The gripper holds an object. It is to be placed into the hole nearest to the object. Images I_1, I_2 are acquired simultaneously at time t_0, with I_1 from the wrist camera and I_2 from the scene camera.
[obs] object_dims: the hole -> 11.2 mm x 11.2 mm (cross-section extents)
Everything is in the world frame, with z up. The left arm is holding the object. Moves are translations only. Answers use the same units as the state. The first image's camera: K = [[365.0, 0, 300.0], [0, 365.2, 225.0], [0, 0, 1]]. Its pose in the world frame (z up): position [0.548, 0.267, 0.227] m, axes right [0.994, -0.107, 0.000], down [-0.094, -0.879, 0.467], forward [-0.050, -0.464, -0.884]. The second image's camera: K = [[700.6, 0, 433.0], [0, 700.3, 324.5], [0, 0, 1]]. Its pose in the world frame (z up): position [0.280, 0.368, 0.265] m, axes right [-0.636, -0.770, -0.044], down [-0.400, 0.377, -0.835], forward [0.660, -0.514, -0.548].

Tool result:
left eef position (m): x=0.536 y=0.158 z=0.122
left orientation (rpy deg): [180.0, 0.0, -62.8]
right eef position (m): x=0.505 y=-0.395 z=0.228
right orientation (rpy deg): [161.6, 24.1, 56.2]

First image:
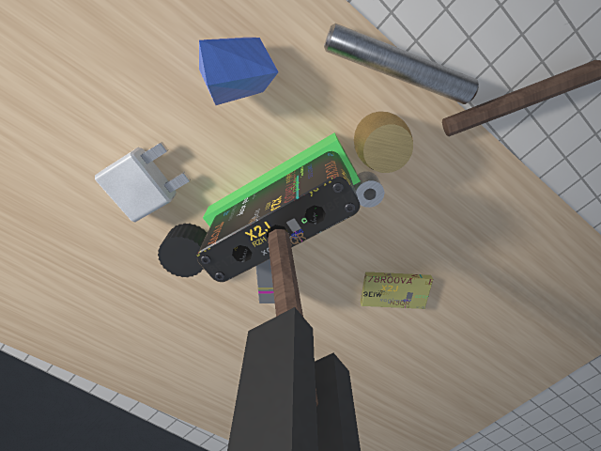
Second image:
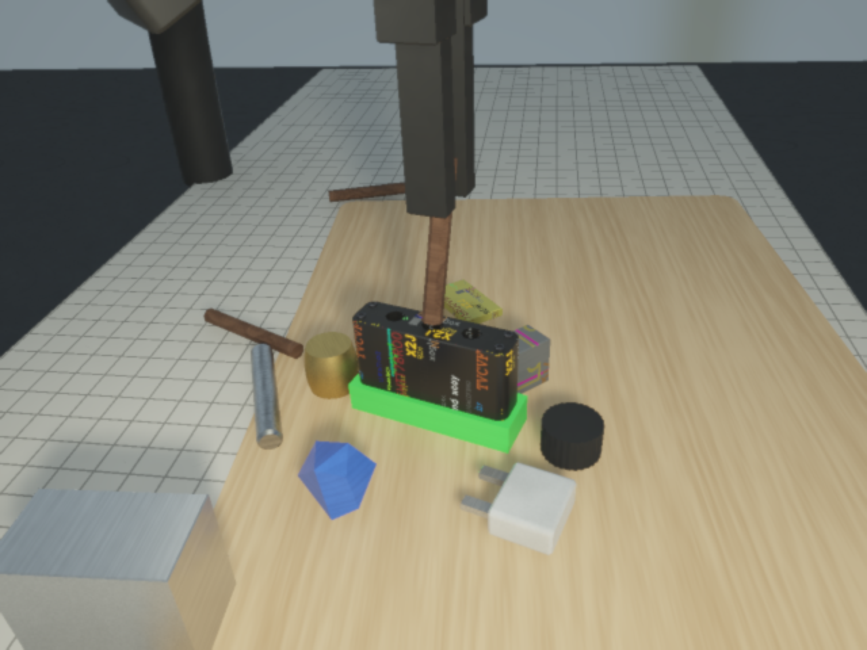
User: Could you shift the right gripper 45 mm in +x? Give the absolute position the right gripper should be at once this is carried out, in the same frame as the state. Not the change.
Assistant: x=0.550 y=-0.395 z=0.228

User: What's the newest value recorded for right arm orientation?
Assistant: [161.6, 24.1, 56.2]

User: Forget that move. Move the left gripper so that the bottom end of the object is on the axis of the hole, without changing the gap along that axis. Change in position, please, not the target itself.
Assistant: x=-0.001 y=0.000 z=0.000
